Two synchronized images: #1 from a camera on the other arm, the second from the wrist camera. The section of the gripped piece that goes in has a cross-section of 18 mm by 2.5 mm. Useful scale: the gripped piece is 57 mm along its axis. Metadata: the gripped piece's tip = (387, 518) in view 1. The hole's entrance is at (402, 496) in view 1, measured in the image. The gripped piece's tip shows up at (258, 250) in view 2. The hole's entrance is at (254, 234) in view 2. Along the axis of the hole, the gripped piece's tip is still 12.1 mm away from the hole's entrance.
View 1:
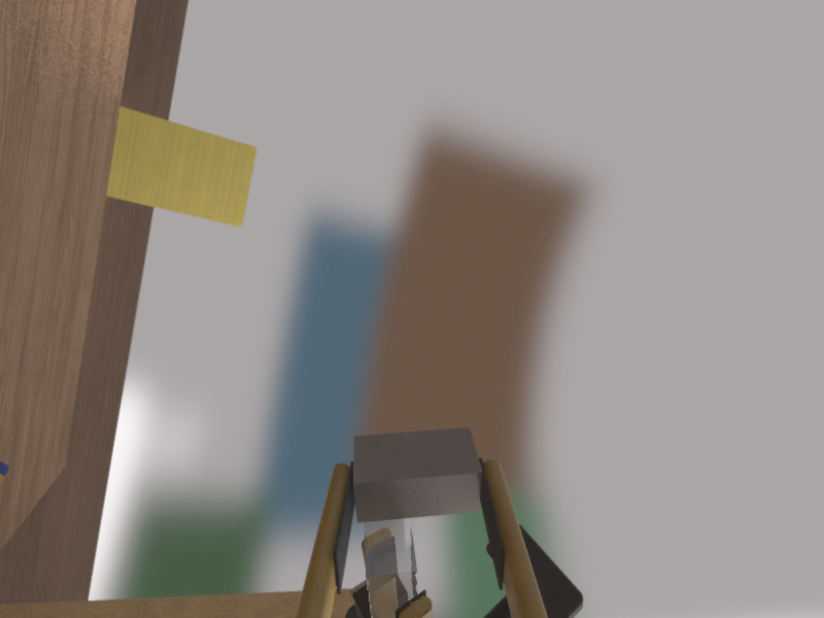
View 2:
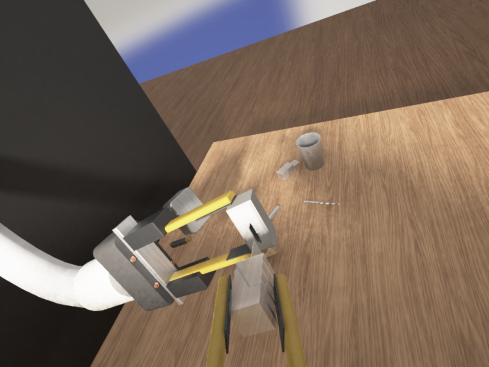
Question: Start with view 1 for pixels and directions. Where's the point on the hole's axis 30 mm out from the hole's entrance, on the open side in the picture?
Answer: (404, 546)
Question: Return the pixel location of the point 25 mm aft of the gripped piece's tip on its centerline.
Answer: (390, 558)
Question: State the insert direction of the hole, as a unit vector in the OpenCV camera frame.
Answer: [0.00, -0.87, -0.50]
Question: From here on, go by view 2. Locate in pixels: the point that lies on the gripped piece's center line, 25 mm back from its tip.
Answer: (255, 275)
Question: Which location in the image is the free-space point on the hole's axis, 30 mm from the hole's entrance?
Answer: (252, 261)
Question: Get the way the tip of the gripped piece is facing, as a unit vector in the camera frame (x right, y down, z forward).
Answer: [0.11, -0.37, 0.92]
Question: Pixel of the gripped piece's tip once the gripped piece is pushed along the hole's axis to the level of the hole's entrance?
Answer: (259, 240)
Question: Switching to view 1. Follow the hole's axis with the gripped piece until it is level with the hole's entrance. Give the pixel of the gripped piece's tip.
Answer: (386, 497)
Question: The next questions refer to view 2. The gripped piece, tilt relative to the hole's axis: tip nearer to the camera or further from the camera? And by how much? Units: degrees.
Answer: 0°
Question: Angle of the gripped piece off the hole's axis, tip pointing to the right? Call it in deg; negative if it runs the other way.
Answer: 1
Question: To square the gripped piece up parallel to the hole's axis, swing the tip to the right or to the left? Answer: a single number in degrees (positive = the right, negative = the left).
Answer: -1
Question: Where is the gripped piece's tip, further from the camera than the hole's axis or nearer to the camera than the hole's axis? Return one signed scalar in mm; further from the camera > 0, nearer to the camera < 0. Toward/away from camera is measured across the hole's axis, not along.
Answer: 5
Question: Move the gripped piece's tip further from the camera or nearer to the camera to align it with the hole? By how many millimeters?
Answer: 5 mm nearer
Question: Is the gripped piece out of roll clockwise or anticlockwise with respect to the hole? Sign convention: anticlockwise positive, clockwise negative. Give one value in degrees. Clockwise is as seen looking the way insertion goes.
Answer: -2
